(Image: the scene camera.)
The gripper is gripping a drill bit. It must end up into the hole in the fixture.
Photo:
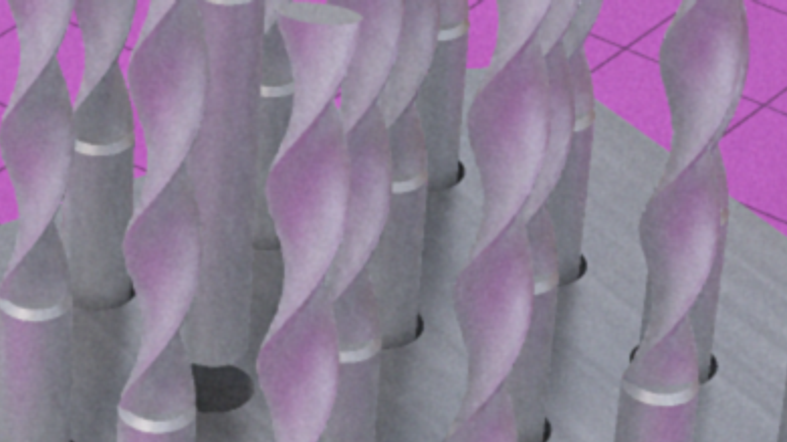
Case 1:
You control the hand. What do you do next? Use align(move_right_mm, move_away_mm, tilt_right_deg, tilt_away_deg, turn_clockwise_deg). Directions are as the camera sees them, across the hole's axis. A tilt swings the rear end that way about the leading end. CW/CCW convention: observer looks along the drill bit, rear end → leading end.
align(0.0, 0.0, 0, 0, 0)
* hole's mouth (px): (210, 387)
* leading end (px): (211, 350)
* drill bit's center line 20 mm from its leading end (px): (223, 76)
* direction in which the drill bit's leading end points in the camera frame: [0.01, 0.79, 0.61]
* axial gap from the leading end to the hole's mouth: 2.8 mm
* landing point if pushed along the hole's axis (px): (210, 387)
